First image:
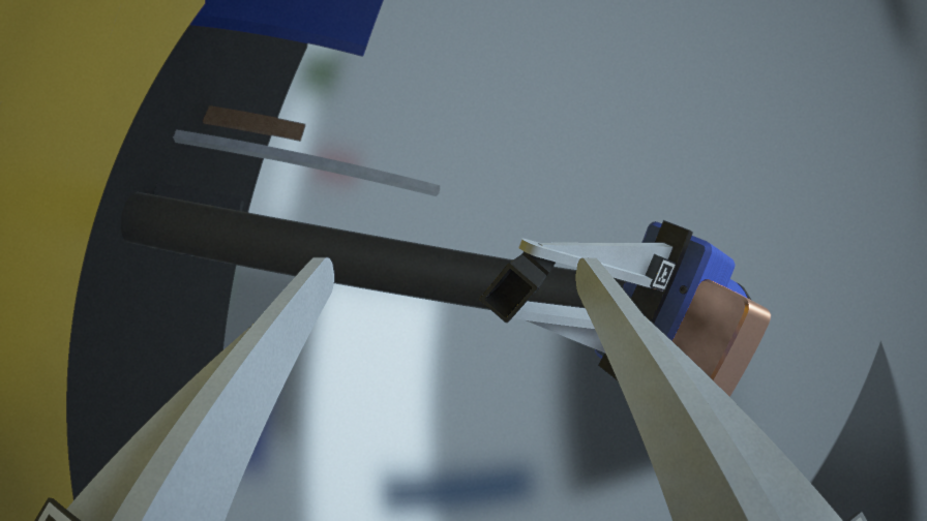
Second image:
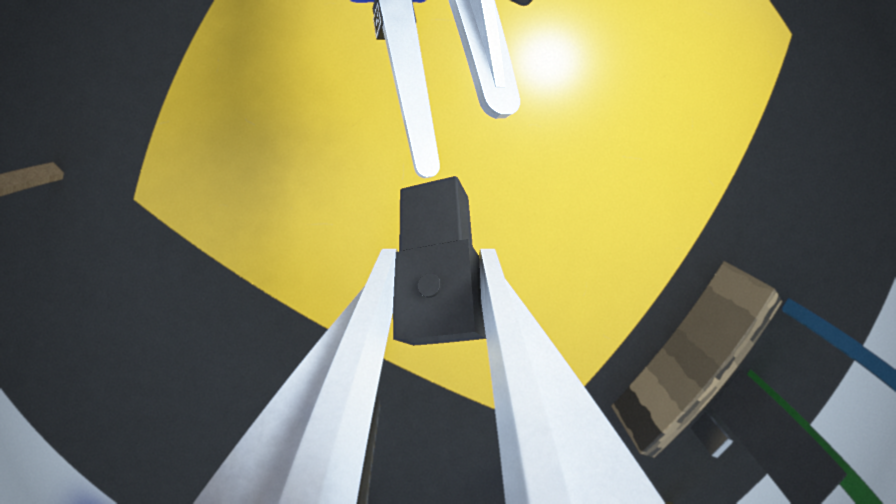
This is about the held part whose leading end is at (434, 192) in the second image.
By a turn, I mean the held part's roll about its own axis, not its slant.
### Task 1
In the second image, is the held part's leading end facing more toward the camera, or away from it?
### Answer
Away

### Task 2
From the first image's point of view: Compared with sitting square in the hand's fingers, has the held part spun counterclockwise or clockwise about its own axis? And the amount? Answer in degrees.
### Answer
Clockwise, 18 degrees

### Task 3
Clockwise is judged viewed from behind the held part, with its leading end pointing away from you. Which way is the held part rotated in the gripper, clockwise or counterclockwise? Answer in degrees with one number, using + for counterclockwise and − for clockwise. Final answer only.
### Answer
18
